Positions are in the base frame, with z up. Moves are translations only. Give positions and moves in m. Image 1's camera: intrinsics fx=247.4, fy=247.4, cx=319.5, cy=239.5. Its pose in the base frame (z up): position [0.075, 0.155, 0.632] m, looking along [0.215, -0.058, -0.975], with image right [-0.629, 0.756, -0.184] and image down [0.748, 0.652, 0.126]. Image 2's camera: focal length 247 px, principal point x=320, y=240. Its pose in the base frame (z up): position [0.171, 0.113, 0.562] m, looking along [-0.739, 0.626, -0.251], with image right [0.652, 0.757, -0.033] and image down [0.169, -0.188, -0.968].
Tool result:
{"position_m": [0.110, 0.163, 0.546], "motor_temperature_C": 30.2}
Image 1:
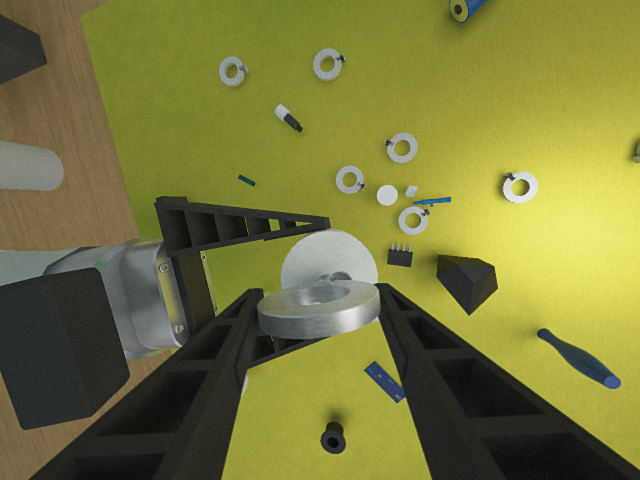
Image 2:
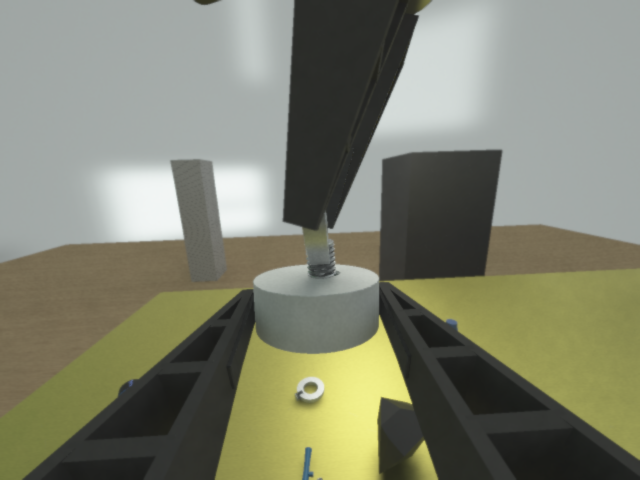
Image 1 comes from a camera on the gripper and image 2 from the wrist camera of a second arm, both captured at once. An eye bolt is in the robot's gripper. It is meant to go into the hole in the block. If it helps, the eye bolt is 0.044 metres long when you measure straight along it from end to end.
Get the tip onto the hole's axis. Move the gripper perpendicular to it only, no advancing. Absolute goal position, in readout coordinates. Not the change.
[0.107, 0.166, 0.545]
